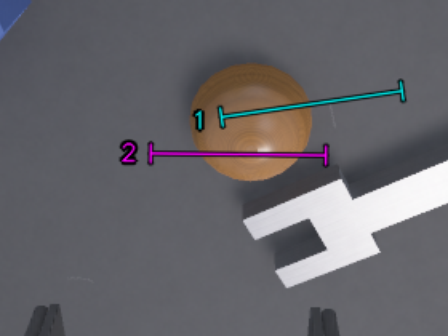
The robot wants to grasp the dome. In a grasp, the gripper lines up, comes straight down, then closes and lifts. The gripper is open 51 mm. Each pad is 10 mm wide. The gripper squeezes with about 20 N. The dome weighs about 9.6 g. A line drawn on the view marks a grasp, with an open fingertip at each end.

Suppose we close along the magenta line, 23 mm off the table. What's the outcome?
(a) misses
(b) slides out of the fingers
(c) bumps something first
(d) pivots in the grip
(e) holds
a
